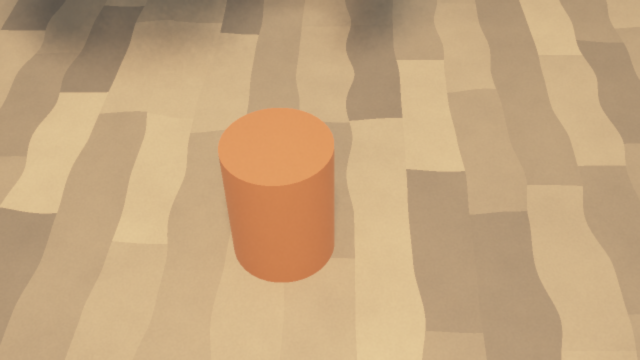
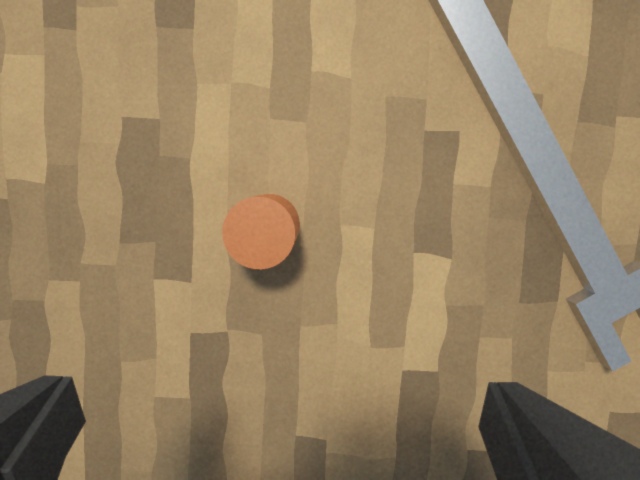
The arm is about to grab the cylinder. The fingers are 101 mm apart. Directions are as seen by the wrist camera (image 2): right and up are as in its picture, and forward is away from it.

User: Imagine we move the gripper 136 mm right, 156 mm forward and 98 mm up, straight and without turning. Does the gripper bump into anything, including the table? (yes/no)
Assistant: yes

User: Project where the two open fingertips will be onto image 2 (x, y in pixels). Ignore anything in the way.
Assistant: [449, 141] and [622, 142]

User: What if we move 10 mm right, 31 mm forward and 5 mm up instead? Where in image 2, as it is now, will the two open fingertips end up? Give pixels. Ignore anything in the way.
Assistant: [162, 350] and [481, 354]

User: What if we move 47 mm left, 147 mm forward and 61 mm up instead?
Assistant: [130, 201] and [309, 203]

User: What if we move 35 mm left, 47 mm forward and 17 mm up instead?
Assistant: [47, 306] and [335, 309]

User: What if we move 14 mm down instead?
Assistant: [80, 454] and [482, 460]
